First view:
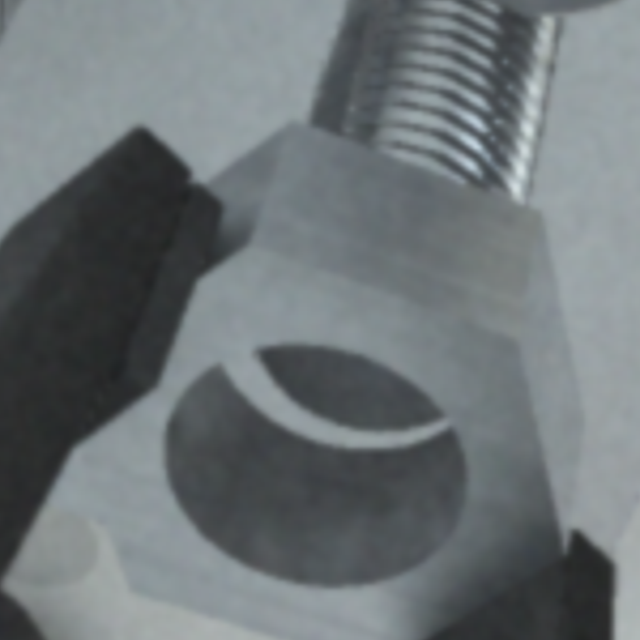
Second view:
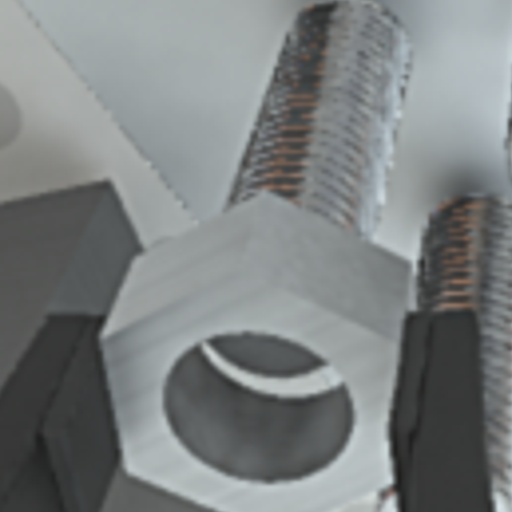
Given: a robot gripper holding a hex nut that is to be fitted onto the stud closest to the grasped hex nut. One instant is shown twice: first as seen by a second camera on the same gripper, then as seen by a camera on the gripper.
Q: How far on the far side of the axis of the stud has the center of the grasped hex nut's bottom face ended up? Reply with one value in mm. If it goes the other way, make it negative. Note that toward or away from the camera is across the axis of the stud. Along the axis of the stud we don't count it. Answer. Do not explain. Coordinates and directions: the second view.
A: -0.5
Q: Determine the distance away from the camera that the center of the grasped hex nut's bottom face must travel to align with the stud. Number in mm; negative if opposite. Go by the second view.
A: 0.5
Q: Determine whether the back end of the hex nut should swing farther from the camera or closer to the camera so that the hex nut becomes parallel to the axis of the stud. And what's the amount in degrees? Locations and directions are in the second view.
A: 0.0 degrees
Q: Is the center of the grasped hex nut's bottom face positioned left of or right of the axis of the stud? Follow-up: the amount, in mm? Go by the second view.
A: 1.1 mm right
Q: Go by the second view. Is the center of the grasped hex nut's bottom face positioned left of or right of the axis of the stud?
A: right
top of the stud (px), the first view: [371, 334]
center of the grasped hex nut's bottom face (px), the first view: [353, 334]
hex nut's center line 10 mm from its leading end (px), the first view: [326, 432]
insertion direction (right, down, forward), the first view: [0.02, -0.61, 0.79]
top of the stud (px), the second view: [272, 317]
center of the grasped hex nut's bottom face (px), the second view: [282, 324]
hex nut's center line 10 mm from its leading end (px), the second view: [265, 386]
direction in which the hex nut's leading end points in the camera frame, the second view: [0.02, -0.61, 0.79]
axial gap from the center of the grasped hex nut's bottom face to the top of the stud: 1.4 mm
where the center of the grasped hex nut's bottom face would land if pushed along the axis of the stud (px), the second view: [284, 316]
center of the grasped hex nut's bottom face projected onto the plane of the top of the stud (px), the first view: [356, 322]
